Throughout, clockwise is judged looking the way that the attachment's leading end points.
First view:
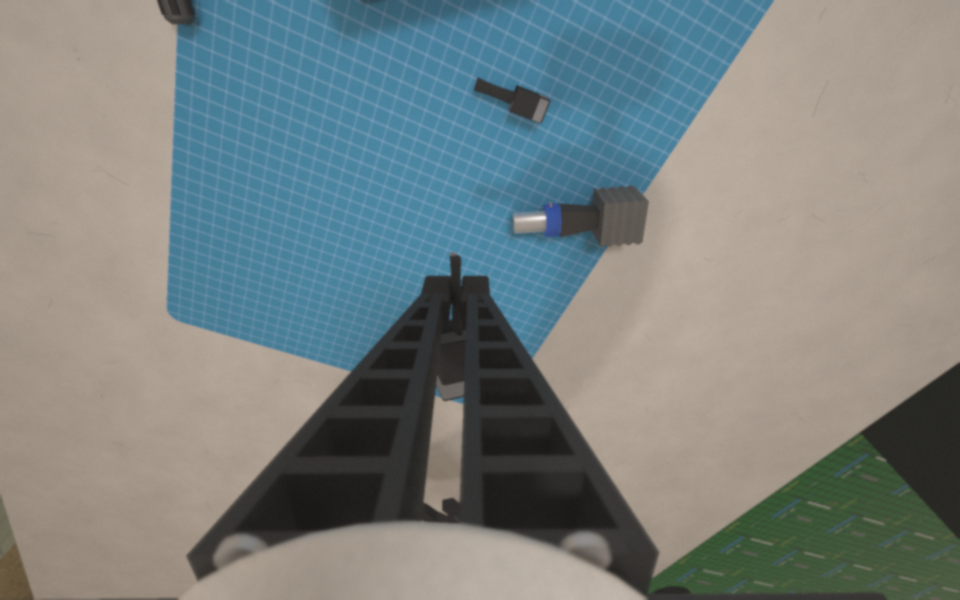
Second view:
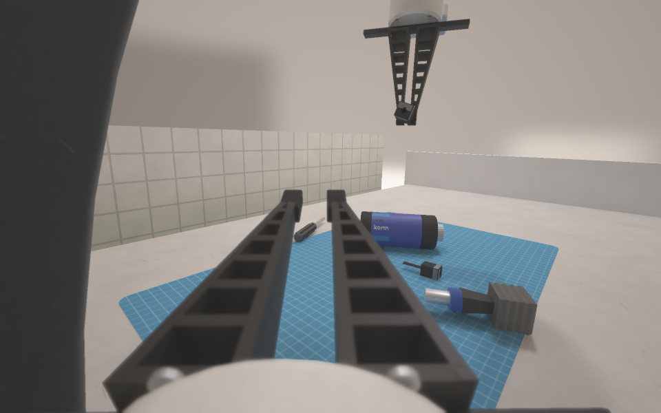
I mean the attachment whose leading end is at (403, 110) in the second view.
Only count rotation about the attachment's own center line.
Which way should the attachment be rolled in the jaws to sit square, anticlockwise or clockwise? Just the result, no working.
Clockwise
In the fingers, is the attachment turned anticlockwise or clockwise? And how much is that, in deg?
Anticlockwise, 19°
